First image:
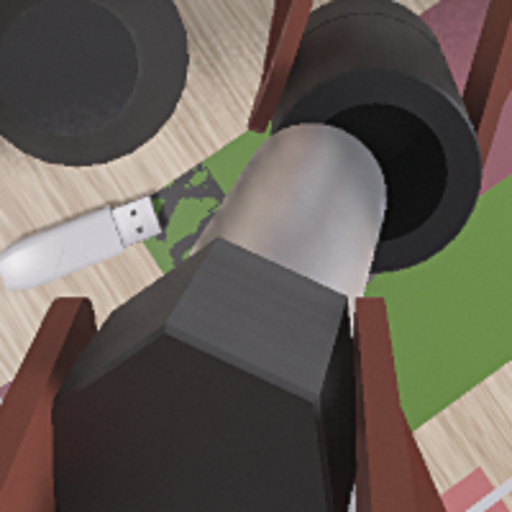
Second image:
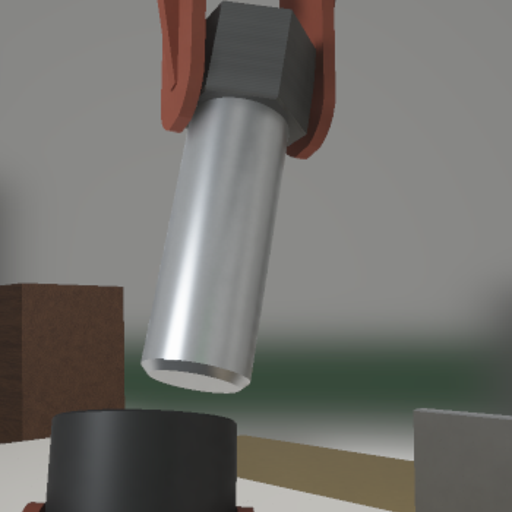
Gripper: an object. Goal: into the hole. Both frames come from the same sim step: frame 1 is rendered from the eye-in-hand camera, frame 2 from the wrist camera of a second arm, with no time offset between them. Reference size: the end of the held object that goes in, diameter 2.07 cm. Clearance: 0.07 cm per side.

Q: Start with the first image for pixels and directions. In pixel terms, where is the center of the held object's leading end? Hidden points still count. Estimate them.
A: (315, 190)

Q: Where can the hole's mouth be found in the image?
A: (374, 173)

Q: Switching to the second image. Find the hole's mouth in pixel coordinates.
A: (145, 420)

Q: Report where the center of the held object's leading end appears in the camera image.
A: (193, 382)

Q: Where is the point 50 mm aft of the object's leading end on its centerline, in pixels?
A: (236, 144)

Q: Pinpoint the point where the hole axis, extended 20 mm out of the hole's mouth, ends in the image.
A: (150, 312)

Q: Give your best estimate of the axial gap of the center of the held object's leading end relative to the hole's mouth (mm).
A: 8 mm

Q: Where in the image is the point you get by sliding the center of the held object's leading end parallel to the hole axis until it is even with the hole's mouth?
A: (192, 423)

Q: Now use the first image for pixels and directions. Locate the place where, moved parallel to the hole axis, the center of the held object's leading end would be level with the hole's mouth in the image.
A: (315, 171)

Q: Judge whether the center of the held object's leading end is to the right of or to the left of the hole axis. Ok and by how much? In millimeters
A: left, 9 mm

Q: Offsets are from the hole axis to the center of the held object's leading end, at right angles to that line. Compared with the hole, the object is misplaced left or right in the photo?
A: Left

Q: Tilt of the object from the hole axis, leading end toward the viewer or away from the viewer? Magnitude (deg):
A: away, 3 deg

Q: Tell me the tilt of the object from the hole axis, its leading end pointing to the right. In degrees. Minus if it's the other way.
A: 8

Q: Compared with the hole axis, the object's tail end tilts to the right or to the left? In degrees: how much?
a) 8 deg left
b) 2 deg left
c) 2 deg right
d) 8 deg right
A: a

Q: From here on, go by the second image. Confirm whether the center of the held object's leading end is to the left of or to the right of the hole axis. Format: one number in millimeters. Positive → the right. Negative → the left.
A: 9

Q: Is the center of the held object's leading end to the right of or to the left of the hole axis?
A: right

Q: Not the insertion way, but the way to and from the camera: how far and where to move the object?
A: 2 mm closer to the camera
